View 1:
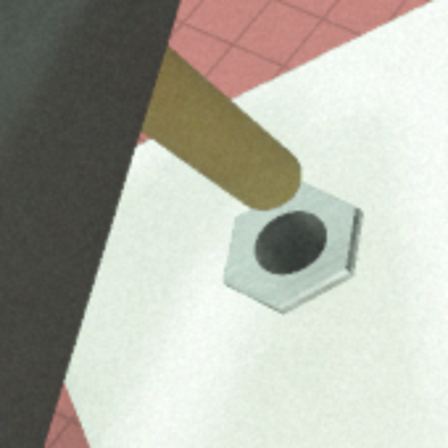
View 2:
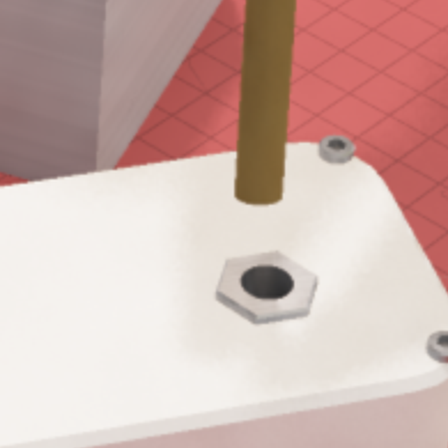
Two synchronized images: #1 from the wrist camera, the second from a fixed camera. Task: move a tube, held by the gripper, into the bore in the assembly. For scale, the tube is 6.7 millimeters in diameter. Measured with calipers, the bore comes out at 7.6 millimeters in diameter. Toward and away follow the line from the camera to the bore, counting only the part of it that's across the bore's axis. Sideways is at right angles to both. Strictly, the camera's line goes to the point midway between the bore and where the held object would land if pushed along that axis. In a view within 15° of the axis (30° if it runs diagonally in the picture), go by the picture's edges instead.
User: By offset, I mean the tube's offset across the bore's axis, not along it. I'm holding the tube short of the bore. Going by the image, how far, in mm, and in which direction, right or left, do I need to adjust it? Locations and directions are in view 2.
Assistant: 2.7 mm, right
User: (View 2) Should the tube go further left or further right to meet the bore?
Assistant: right
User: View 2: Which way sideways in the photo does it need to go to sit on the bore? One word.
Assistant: right
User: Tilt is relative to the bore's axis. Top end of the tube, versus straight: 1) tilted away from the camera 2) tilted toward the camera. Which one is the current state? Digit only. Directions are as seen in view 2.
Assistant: 1
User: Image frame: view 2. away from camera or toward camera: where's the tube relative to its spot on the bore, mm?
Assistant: away from camera, 0.6 mm
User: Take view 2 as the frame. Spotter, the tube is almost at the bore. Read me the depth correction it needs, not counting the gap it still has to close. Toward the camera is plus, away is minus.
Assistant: +0.6 mm
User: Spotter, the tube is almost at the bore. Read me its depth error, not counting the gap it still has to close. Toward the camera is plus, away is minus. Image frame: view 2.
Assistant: -0.6 mm
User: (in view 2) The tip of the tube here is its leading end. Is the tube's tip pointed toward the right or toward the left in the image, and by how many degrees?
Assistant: Toward the right, 3°
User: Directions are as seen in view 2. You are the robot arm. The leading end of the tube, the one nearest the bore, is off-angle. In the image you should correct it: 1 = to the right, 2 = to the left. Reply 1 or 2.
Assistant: 2
